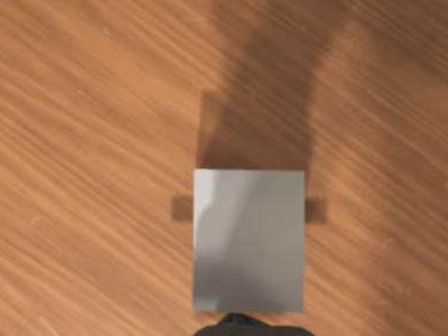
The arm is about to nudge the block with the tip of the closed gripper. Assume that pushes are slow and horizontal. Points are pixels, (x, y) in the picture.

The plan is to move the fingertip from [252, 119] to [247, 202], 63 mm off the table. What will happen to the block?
It slides along with almost no turn.
